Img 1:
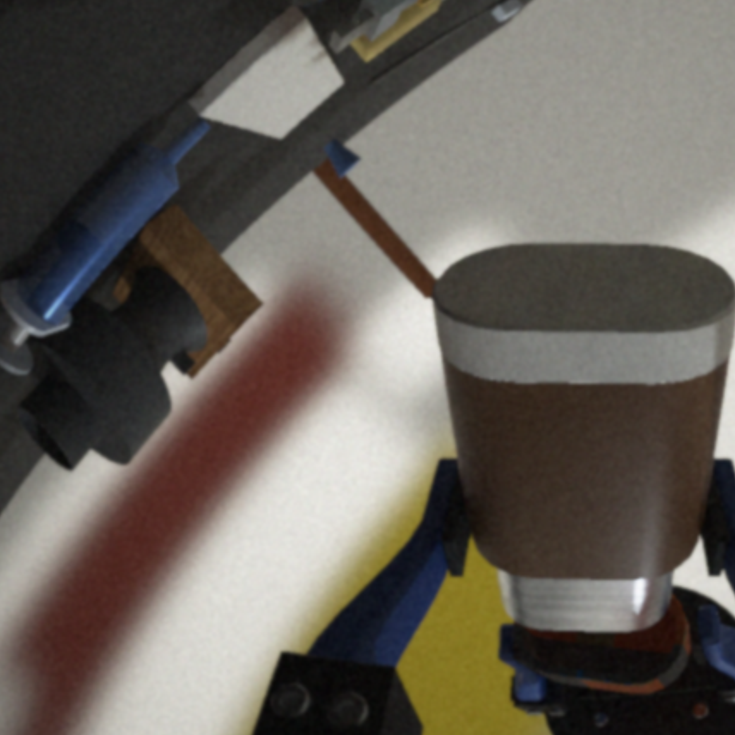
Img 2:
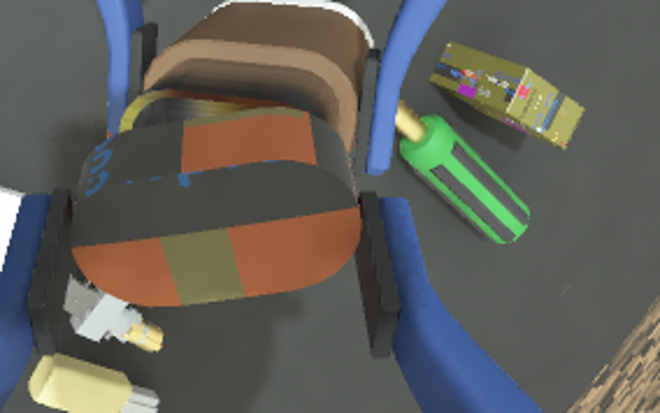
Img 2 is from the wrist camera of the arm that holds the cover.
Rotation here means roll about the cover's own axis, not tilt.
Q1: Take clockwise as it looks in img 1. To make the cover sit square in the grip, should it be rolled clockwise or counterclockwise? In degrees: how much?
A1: 12° counterclockwise
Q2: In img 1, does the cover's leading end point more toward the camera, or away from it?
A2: toward
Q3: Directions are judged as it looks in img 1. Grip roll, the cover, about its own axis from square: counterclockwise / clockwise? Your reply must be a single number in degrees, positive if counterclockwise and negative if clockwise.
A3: -12
